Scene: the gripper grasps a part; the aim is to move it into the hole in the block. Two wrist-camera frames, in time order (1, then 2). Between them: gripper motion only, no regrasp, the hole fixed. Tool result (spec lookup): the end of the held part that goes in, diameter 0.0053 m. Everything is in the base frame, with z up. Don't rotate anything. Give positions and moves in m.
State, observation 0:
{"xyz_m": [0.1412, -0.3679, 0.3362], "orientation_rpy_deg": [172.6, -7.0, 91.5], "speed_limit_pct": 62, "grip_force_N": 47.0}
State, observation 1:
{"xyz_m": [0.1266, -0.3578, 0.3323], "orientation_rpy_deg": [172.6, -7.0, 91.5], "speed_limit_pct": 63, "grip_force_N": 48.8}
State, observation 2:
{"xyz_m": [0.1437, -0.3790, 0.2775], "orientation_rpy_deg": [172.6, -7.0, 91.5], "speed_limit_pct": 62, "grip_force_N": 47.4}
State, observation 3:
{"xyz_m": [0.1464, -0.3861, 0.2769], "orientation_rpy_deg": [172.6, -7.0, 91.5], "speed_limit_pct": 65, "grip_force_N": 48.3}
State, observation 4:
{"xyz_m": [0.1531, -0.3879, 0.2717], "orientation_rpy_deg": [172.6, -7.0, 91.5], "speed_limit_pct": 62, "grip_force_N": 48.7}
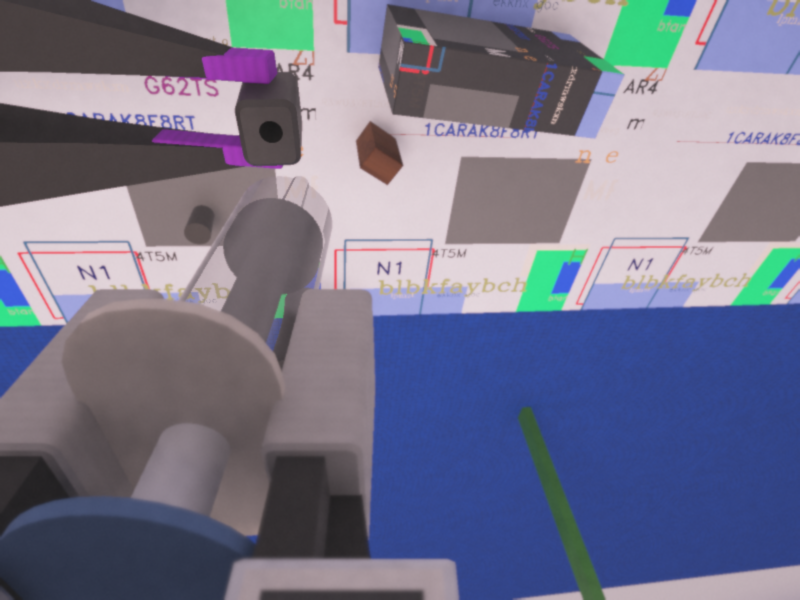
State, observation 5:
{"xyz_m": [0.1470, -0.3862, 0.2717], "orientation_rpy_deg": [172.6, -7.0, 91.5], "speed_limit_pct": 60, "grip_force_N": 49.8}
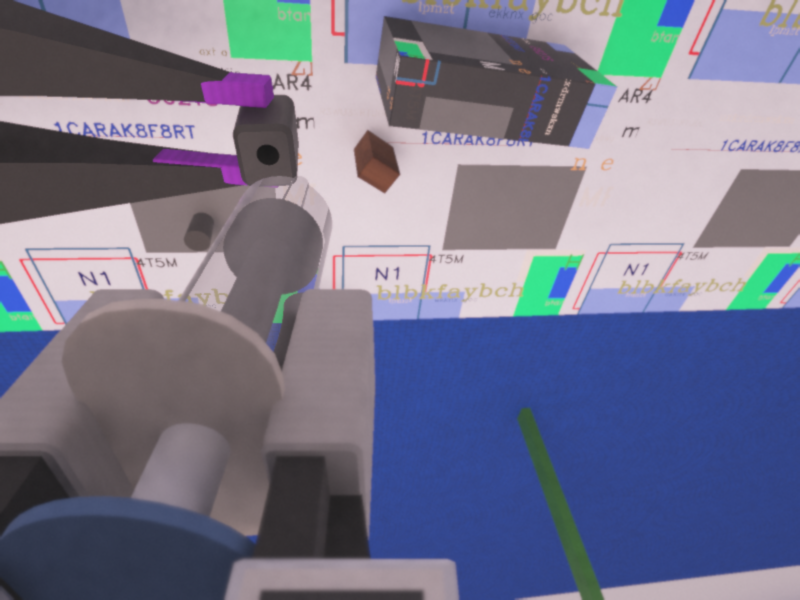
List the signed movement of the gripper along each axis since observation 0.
[0.0058, -0.0183, -0.0645]
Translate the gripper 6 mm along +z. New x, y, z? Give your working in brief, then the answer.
Now at [0.1470, -0.3862, 0.2717]
Move by [0.0000, 0.0000, 0.0060]
x: 0.1470 + 0.0000 = 0.1470
y: -0.3862 + 0.0000 = -0.3862
z: 0.2717 + 0.0060 = 0.2777
Answer: [0.1470, -0.3862, 0.2777]
